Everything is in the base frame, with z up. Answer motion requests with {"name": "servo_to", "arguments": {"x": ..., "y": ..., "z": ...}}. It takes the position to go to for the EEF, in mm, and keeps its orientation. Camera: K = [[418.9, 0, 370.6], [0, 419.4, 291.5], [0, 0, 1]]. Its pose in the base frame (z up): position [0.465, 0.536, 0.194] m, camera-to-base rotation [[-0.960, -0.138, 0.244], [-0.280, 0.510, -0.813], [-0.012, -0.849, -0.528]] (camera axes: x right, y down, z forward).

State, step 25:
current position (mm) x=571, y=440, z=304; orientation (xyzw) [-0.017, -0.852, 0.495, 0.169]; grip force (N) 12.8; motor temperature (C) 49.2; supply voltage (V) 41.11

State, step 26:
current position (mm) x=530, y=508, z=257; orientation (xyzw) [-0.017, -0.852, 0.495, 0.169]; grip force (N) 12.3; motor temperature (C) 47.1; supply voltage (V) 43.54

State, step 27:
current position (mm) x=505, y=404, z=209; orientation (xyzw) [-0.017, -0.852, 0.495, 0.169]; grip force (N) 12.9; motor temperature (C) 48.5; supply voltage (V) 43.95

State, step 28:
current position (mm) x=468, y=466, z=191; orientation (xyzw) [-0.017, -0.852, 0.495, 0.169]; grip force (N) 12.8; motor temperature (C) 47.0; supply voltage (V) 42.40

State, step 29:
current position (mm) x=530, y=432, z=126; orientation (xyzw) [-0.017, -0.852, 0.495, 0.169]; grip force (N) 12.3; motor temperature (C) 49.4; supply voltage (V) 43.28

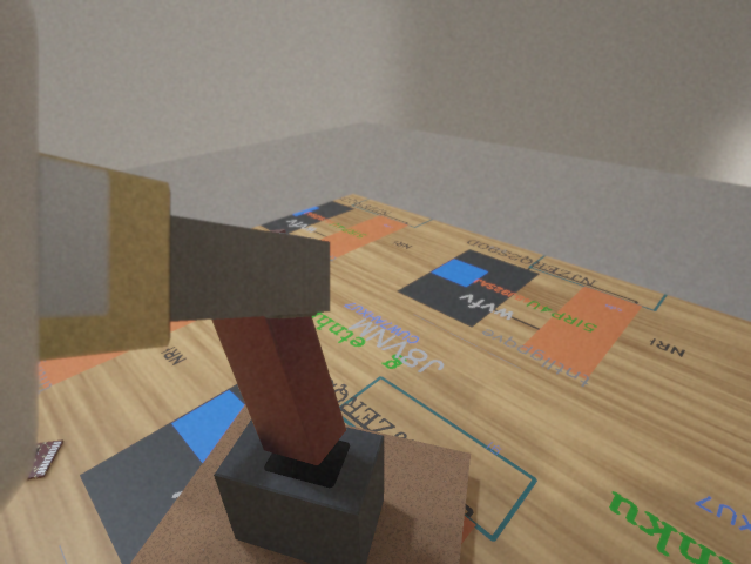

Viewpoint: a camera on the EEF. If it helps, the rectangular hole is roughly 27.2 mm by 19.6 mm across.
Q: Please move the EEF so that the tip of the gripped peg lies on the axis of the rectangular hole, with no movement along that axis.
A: {"name": "servo_to", "arguments": {"x": 530, "y": 432, "z": 126}}
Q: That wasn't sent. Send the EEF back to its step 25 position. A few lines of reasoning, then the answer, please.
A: Now at x=530, y=432, z=126
Move by x=41, y=8, z=178
x: 530 + 41 = 571
y: 432 + 8 = 440
z: 126 + 178 = 304
Final answer: {"name": "servo_to", "arguments": {"x": 571, "y": 440, "z": 304}}
